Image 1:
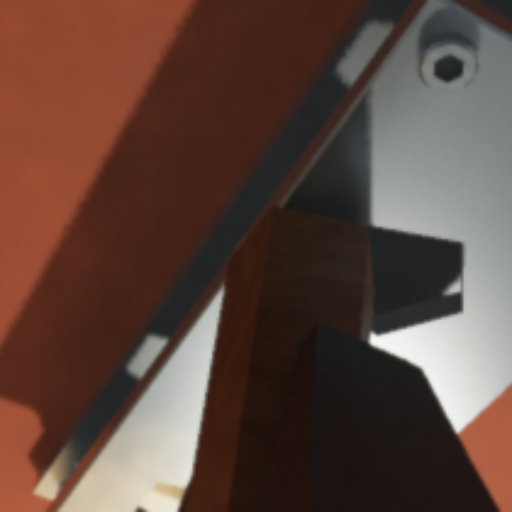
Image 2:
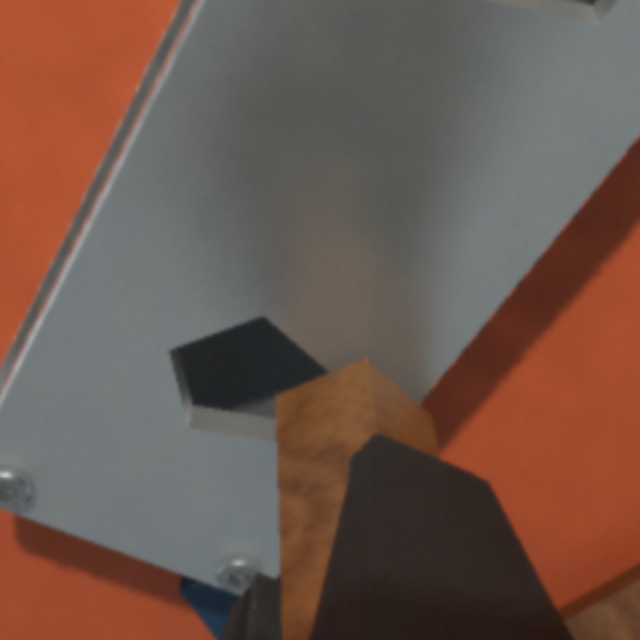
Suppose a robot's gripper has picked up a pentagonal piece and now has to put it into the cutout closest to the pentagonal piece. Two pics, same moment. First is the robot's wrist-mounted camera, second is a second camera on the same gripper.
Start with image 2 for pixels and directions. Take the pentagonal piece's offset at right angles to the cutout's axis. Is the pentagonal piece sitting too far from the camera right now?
Yes
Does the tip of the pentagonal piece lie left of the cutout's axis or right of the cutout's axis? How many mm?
Right, 11.9 mm
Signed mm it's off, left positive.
-11.9 mm
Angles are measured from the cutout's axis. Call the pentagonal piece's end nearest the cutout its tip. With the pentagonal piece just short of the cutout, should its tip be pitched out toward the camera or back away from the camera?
Out toward the camera
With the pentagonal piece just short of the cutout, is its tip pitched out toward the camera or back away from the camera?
Back away from the camera
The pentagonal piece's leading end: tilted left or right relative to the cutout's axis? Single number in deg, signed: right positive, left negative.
-3
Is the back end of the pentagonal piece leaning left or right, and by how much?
Right, 3°
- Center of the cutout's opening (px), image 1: (398, 282)
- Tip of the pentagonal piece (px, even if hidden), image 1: (307, 256)
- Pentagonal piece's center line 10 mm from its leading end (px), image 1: (300, 318)
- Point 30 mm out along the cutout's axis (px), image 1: (409, 469)
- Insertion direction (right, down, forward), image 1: [0.03, -0.71, 0.70]
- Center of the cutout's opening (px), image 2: (249, 384)
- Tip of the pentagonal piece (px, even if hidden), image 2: (348, 423)
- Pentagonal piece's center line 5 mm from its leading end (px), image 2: (351, 449)
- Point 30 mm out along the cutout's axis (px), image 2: (230, 581)
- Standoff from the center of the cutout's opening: 1.1 mm
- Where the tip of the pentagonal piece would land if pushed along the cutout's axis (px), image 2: (348, 417)
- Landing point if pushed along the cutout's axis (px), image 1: (307, 250)
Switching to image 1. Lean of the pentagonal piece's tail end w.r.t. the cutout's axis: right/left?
Left
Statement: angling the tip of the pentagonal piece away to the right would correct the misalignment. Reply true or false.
false
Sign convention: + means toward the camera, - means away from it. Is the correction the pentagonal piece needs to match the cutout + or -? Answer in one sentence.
The correction is -.
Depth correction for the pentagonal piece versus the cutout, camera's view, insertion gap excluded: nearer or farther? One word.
farther
